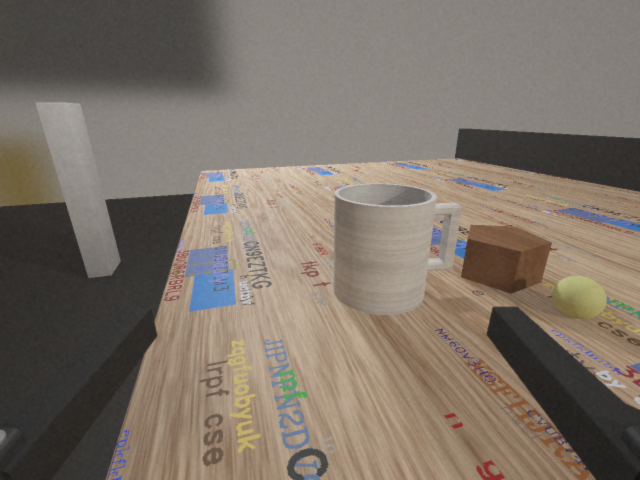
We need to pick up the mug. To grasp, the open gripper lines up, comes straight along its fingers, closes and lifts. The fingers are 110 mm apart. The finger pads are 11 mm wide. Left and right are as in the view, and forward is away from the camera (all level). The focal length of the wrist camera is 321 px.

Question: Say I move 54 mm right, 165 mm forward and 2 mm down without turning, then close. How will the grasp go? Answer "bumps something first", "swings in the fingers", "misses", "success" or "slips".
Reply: success

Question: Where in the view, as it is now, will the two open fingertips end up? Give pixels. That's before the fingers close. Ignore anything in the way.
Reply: (319, 200) and (455, 200)
